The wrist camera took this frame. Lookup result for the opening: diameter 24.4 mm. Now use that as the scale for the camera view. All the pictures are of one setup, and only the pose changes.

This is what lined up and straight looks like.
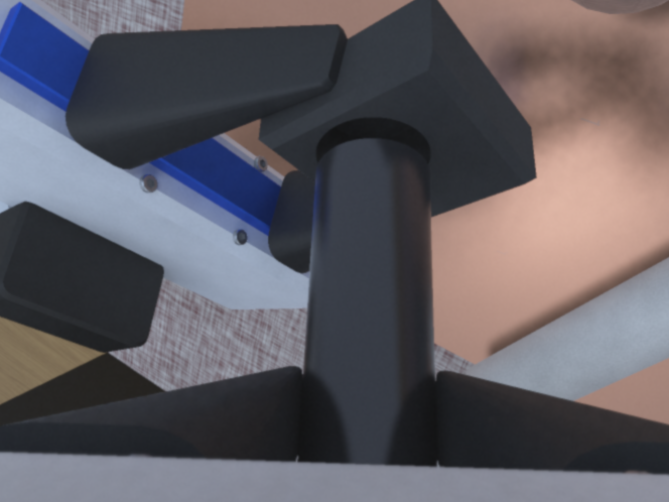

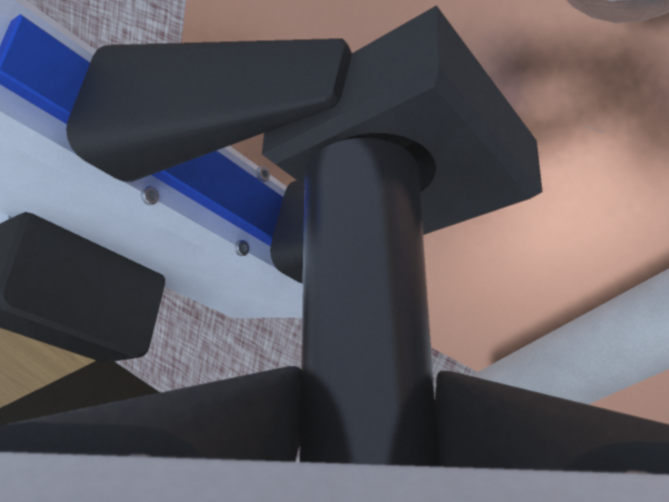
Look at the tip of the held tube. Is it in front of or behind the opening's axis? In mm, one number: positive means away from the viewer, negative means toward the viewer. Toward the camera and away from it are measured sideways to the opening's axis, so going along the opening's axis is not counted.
-0.2
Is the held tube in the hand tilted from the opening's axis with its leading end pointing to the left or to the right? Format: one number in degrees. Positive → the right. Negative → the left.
-3
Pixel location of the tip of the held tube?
x=361, y=175
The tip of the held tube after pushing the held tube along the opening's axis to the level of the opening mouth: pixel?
x=361, y=170

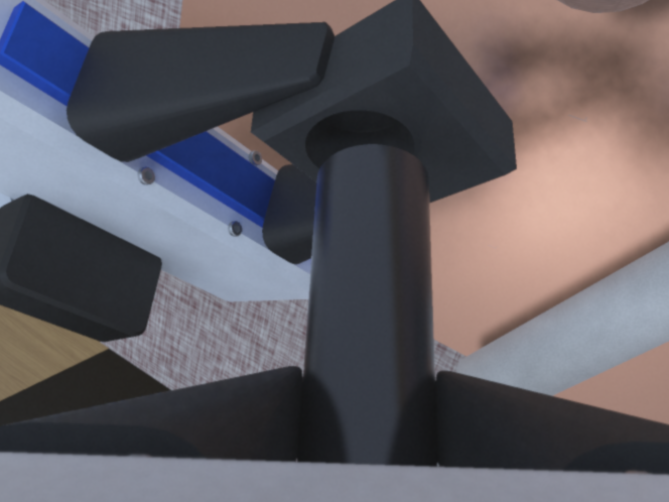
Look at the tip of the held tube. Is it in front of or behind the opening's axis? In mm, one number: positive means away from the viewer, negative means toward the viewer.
-2.0
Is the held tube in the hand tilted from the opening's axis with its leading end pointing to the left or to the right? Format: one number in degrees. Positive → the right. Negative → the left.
0
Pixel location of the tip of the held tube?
x=372, y=182
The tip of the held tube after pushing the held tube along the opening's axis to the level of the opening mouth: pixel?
x=373, y=142

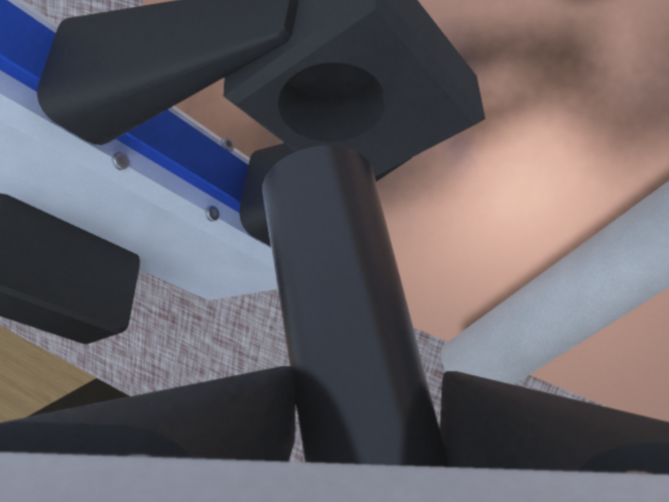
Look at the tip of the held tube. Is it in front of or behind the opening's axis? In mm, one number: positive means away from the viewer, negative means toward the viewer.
0.1
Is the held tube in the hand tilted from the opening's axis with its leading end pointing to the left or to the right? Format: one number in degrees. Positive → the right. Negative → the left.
-8
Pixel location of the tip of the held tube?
x=318, y=184
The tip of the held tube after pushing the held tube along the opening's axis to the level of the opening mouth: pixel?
x=314, y=106

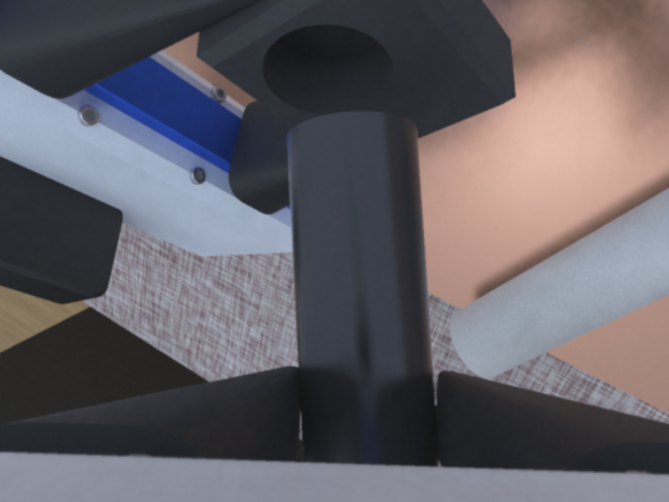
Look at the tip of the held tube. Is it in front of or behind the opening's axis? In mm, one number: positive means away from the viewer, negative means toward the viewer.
1.9
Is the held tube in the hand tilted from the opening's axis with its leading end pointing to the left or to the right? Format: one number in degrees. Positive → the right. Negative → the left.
-4
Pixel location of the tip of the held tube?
x=351, y=135
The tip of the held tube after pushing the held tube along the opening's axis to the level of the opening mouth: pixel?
x=352, y=81

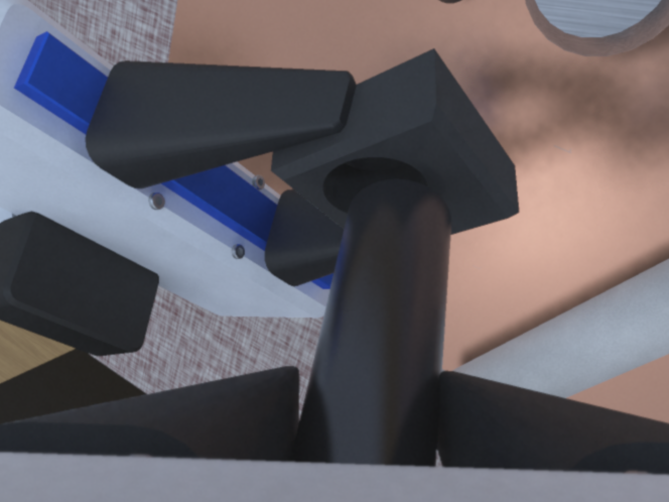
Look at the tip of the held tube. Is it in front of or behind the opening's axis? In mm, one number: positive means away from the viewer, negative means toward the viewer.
0.4
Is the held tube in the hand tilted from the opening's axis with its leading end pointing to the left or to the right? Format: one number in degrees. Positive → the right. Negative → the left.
6
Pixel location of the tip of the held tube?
x=399, y=221
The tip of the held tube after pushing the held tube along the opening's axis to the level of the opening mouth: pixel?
x=399, y=190

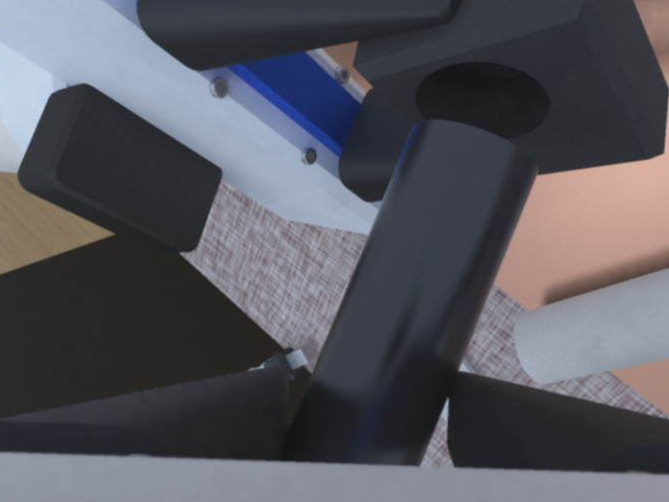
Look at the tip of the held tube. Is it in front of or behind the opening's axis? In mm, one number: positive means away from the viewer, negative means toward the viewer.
0.1
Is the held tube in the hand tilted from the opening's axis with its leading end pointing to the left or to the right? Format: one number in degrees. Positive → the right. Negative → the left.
12
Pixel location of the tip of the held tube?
x=473, y=152
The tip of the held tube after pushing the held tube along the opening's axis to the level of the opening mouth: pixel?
x=481, y=105

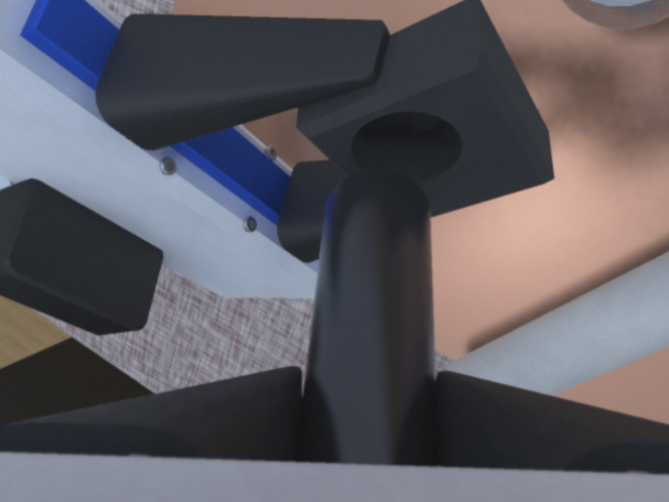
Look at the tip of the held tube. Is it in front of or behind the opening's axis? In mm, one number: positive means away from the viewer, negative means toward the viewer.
8.3
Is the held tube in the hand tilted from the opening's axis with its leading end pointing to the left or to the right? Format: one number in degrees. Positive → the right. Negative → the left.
1
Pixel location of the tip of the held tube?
x=377, y=212
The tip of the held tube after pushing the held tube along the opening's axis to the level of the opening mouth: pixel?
x=378, y=173
